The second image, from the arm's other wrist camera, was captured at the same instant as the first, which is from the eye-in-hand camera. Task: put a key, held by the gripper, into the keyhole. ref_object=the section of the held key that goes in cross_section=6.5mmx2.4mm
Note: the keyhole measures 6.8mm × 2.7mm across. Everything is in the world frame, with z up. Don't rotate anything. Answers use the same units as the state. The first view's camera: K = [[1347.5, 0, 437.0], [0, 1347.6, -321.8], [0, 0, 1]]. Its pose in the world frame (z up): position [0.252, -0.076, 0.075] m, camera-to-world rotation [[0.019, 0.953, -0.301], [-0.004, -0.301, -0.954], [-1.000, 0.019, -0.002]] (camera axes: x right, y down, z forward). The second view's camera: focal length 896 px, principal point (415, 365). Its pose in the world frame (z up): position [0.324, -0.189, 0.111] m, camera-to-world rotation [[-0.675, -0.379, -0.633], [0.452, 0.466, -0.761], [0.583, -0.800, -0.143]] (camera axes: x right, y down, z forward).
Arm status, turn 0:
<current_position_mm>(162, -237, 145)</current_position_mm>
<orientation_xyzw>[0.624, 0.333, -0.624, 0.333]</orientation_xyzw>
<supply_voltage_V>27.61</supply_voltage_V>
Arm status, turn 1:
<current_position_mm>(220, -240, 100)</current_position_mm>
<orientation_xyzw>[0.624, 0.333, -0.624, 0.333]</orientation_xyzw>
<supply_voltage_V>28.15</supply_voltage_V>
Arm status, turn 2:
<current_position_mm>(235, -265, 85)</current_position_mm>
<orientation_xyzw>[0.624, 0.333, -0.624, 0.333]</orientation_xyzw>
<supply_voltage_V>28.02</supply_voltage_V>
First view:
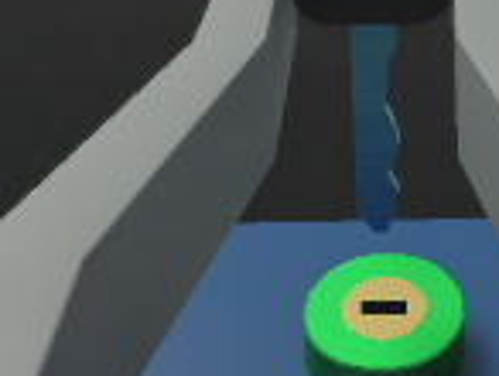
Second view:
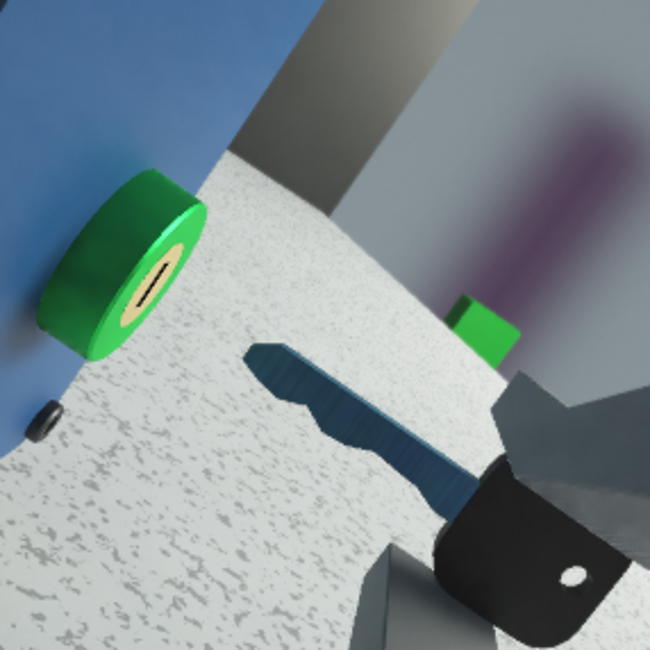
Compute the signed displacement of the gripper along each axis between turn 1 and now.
(15, -25, -15)
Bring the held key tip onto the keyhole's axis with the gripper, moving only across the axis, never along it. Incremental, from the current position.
(0, 0, 0)
